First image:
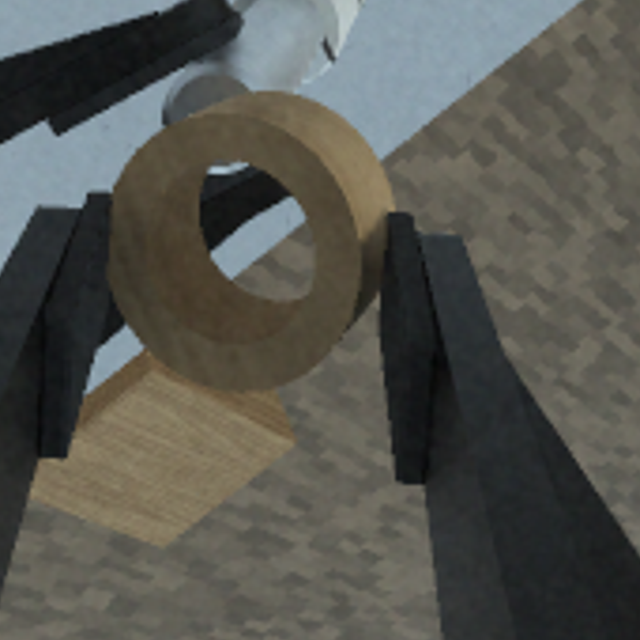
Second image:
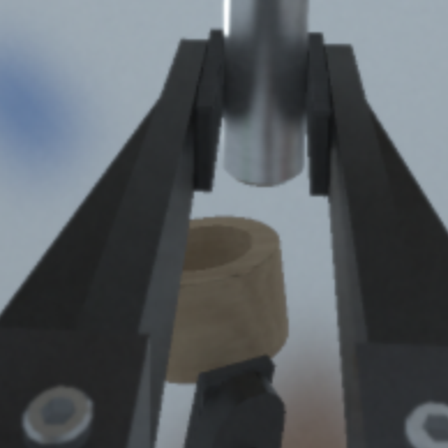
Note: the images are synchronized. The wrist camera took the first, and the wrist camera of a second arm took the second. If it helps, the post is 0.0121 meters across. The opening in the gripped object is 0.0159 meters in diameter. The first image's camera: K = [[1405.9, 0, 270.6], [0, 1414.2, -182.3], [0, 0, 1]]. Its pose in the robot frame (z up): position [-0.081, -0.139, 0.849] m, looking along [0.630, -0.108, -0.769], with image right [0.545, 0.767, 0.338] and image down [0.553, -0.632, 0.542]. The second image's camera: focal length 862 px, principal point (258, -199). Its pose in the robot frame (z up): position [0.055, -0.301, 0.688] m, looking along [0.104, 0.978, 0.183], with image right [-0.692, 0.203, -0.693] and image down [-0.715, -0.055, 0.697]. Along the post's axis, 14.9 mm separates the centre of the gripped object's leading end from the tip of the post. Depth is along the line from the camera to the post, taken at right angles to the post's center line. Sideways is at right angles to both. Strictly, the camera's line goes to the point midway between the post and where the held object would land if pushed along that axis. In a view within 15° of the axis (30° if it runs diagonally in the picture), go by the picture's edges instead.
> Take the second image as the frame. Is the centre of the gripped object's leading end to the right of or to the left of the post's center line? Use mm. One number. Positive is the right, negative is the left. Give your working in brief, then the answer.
Leading end at (201, 247), post at (262, 169)
Gap along the axis ≈ 14.9 mm
Pushed straight on, it lands at (203, 152)
Its miss has a component of 59.8 px to the left
Scale that way ≈ 6.71 px/mm
Offset = 59.8 / 6.71 = 8.9 mm
Answer: -8.9

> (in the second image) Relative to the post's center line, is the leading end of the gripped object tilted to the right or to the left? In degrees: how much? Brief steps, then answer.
Leading end at (201, 247)
10 mm back along its center line: (207, 315)
If it were straight, that would be at (200, 310)
The difference has a component of 8.1 px to the right
At about 6.55 px/mm, that's 8.1 / 6.55 = 1.2 mm
Its rear end leans asin(1.2 / 10) = 7° that way, so its leading end points to the left
Answer: 7° left

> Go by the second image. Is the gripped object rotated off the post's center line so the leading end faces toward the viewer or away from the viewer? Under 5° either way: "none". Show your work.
Leading end at (201, 247)
10 mm back along its center line: (207, 315)
If it were straight, that would be at (200, 310)
The difference has a component of 6.5 px toward the viewer
At about 4.29 px/mm, that's 6.5 / 4.29 = 1.5 mm
Its rear end leans asin(1.5 / 10) = 9° that way, so its leading end points away from the viewer
Answer: away

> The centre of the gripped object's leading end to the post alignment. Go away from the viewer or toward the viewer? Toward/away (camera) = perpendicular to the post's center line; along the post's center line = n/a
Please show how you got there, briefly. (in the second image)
The second image: leading end at (201, 247), post at (262, 169)
The first image: leading end at (275, 216), post at (215, 120)
Let g be the gap along the axis, d the offset away from the second image's camera, and s the offset to the right in the second image
s ≈ -8.9 mm
In the second image it looks 11.2 mm out along the axis: 0.89 g - 0.45 d - 0.02 s = 11.2
In the first image it looks 3.5 mm out along the axis: 0.27 g - 0.86 d - 0.42 s = 3.5
Solving: g = 14.9 mm, d = 5.0 mm
Answer: toward

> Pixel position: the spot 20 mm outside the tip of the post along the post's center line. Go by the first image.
(178, 167)

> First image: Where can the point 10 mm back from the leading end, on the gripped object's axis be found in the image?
(240, 242)

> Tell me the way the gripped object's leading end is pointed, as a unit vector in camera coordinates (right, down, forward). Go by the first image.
[0.32, 0.03, 0.95]

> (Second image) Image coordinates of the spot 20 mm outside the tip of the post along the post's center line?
(259, 301)

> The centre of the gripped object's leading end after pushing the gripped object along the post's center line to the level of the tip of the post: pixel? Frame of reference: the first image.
(293, 176)

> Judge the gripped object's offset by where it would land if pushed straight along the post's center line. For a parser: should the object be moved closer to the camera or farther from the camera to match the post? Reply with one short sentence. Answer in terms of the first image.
It should be moved closer to the camera.

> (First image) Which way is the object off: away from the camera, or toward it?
away
